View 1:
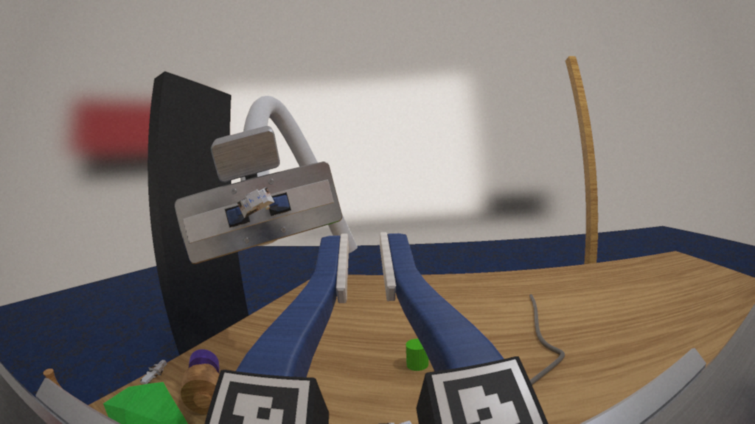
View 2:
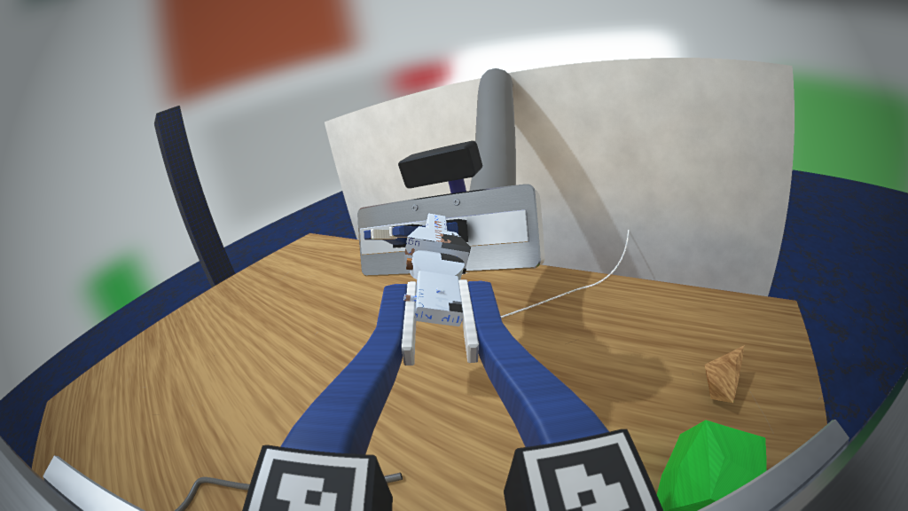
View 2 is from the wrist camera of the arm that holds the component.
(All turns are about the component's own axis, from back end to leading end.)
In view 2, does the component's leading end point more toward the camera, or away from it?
Away
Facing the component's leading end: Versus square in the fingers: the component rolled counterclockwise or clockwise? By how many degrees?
Counterclockwise, 12.3 degrees
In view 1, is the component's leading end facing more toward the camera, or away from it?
Toward
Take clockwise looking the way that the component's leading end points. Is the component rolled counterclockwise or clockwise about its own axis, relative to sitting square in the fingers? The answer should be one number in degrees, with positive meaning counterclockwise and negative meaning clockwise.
-12.3
